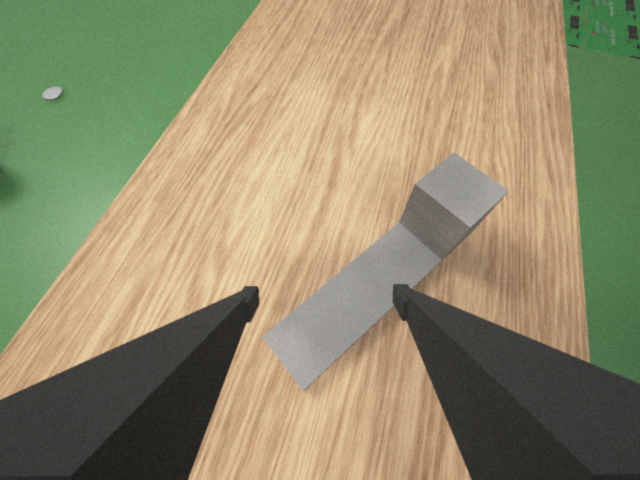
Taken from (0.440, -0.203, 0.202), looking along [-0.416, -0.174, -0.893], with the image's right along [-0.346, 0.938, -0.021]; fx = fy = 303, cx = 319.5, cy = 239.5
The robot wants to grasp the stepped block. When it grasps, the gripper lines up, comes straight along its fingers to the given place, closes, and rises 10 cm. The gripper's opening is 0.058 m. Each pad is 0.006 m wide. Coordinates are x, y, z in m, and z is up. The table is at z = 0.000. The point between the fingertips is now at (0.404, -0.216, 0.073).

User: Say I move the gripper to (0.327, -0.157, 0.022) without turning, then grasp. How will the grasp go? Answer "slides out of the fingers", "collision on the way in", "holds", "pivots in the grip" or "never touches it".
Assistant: slides out of the fingers

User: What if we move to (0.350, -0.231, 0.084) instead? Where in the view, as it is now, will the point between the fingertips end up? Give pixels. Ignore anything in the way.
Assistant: (334, 175)

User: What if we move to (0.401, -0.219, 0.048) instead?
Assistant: (323, 301)

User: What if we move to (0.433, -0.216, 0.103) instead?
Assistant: (293, 350)

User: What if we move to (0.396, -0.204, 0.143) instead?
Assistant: (383, 195)

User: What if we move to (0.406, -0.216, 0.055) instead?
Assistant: (324, 308)

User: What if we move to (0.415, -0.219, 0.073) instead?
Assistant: (310, 316)

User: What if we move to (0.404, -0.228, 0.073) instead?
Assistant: (300, 285)
